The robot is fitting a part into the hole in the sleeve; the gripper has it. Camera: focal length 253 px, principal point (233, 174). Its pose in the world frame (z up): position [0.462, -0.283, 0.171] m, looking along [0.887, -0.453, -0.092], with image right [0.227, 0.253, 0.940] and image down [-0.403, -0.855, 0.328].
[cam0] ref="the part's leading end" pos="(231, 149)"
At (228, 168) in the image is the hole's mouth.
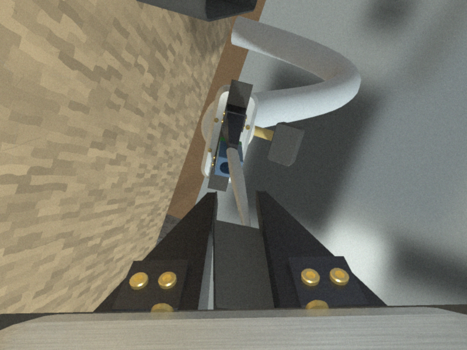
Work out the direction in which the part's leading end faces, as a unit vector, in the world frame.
[0.95, -0.03, -0.31]

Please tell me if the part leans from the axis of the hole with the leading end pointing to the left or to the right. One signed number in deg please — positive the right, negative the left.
-4

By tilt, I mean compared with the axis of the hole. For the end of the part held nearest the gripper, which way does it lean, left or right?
right

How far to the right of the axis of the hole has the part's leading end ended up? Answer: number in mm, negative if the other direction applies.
2.2

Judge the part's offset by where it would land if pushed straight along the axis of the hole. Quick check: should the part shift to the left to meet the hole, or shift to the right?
It should shift to the left.

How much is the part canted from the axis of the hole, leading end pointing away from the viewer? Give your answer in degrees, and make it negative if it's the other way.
1

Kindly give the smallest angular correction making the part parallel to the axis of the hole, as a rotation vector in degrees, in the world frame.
[0, -4, 2]

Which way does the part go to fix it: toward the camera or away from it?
Away from the camera, 15.9 mm.

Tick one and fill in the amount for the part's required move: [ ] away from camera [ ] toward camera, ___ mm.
Away from camera, 15.9 mm

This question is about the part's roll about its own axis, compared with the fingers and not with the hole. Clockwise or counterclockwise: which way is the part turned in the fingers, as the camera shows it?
clockwise

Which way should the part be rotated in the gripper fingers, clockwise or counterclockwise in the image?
Counterclockwise

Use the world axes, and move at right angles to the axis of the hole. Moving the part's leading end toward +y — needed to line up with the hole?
No

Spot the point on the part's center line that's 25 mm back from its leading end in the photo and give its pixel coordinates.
(234, 163)

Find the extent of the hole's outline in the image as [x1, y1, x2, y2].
[219, 161, 237, 174]

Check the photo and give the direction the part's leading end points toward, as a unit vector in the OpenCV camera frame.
[-0.08, -0.46, 0.89]

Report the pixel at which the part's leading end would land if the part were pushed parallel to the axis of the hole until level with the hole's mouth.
(231, 149)

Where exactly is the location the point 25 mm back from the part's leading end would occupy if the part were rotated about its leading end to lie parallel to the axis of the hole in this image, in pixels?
(231, 163)

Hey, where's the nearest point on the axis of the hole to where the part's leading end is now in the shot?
(228, 168)
